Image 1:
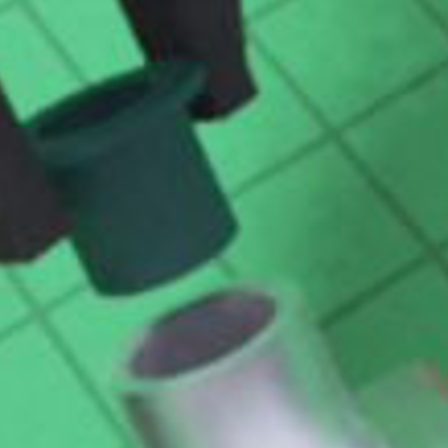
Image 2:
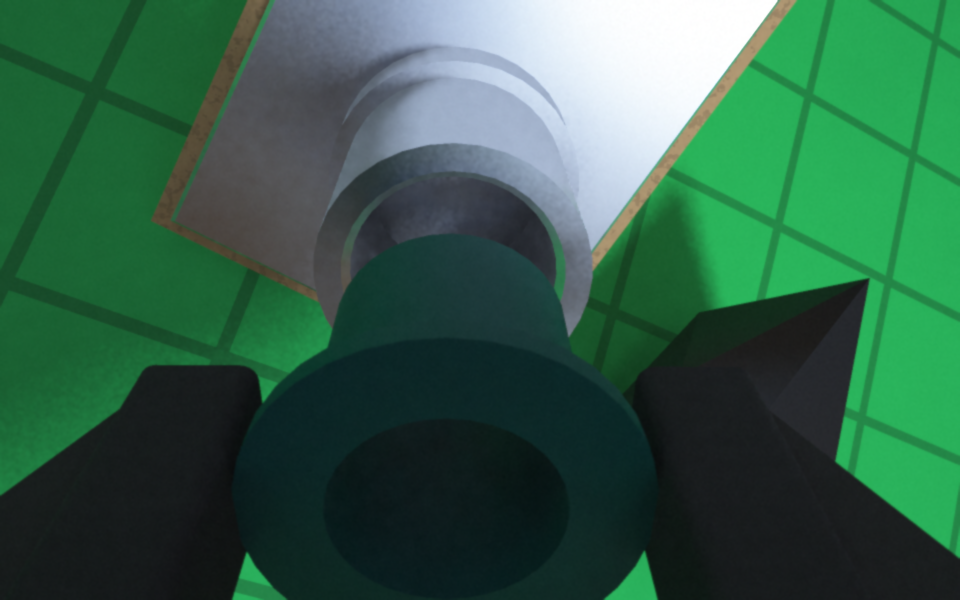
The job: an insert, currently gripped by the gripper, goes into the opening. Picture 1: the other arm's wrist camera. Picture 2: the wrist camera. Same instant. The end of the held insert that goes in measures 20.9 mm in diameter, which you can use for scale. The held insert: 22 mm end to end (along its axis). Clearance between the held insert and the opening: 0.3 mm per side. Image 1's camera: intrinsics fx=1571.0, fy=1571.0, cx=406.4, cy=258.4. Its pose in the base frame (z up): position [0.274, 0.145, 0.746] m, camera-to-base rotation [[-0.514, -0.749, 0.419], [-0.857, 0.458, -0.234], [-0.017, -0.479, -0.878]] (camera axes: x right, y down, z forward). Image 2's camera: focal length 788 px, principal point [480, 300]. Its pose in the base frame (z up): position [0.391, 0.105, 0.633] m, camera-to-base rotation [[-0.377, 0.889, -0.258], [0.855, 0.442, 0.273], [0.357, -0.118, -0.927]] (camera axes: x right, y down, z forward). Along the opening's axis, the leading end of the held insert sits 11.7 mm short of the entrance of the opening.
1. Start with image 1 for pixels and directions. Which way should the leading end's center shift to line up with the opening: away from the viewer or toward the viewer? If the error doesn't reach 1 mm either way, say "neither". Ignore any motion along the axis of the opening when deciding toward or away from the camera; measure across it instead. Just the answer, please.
neither
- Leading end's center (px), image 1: [166, 256]
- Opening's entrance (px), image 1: [200, 331]
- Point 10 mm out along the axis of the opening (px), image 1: [170, 267]
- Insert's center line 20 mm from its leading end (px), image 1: [100, 121]
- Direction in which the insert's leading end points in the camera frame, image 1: [0.35, 0.85, 0.38]
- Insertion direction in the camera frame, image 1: [0.35, 0.85, 0.39]
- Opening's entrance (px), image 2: [453, 277]
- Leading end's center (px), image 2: [450, 338]
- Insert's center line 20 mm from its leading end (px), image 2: [447, 496]
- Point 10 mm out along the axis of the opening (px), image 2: [453, 328]
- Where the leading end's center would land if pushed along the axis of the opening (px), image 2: [451, 278]
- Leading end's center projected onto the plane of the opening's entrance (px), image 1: [201, 330]

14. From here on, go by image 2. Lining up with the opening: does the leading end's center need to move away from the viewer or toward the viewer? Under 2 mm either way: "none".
none
